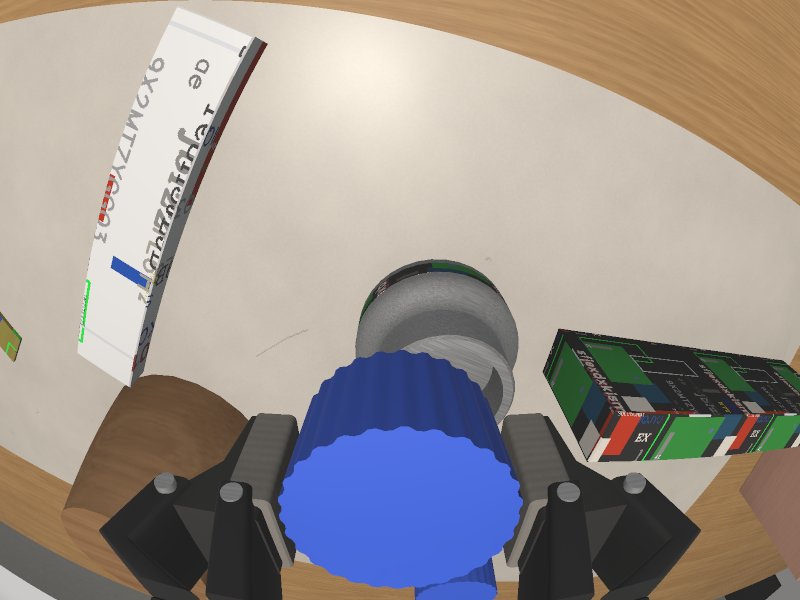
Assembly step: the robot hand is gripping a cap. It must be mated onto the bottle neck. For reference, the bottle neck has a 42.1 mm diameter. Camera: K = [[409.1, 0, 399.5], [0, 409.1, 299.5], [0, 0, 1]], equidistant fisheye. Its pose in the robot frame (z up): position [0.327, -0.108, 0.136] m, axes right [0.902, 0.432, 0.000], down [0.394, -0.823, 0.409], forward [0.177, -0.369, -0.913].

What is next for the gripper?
Swing the cap's back end 7° further from the camera, pivoting on its leading end. Shift the cap 13.1 mm to the right and 1.6 mm further from the camera. Then push it straight on.

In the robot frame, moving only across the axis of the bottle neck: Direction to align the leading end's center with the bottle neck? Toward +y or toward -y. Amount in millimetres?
5.3 mm +y

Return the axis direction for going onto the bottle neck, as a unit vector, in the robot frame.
[0.00, 0.00, -1.00]

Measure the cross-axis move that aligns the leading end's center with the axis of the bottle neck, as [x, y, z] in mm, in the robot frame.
[12.1, 5.3, 0.0]

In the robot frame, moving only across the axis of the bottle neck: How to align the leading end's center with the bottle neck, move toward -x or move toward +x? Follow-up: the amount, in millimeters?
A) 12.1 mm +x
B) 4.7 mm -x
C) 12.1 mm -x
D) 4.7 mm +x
A

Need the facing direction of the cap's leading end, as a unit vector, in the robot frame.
[0.05, -0.12, -0.99]
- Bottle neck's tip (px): (445, 399)
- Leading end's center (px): (399, 435)
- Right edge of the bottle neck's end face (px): (512, 392)
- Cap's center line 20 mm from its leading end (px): (400, 487)

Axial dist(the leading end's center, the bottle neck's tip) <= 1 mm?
No
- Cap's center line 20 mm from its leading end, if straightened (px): (399, 494)
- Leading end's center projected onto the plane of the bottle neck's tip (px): (399, 398)
